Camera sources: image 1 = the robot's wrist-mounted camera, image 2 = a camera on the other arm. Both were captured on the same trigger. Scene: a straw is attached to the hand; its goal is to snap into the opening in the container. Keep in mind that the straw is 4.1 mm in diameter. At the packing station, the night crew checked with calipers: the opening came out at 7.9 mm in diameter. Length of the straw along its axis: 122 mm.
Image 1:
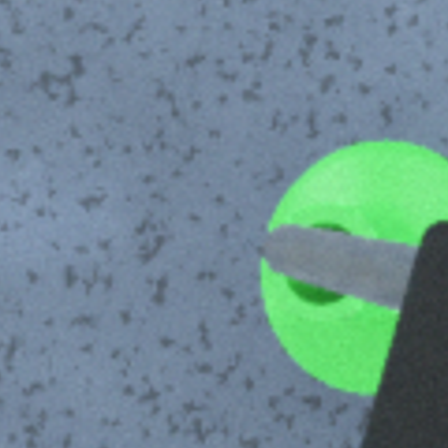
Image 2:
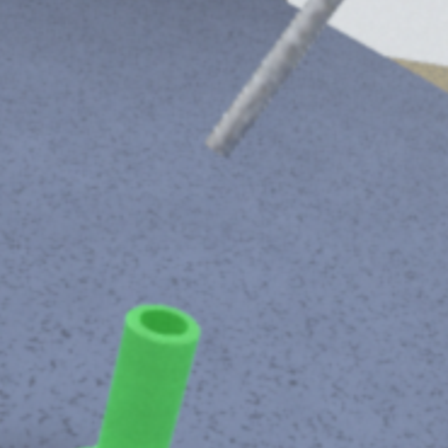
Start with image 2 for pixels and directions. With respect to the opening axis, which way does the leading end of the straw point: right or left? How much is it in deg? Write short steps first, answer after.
Leading end at [216, 149]
20 mm back along its center line: [299, 36]
If it were straight, that would be at [246, 13]
The difference has a component of 57.4 px right
At about 7.32 px/mm, that's 57.4 / 7.32 = 7.8 mm
Its tail end leans asin(7.8 / 20) = 23° that way, so its leading end points left
Answer: Left, 23°
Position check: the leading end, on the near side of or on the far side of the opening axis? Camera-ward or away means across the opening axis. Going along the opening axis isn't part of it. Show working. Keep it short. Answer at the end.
Leading end at [216, 149], opening at [163, 322]
Gap along the axis ≈ 28.1 mm
Pushed straight in, it lands at [176, 320]
Its miss has a component of 5.1 px to the far side
Scale that way ≈ 3.08 px/mm
Offset = 5.1 / 3.08 = 1.7 mm
Answer: Far side
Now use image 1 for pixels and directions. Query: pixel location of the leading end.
[286, 248]
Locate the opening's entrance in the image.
[322, 263]
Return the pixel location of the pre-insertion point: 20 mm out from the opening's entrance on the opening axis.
[279, 262]
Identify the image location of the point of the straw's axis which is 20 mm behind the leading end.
[339, 261]
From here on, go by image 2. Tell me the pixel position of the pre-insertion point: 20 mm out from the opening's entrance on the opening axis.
[191, 202]
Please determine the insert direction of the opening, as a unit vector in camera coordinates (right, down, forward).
[-0.13, 0.87, 0.48]
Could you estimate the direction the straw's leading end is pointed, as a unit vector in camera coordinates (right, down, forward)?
[-0.51, 0.73, 0.45]
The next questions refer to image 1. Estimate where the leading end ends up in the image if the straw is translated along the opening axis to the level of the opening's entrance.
[346, 252]
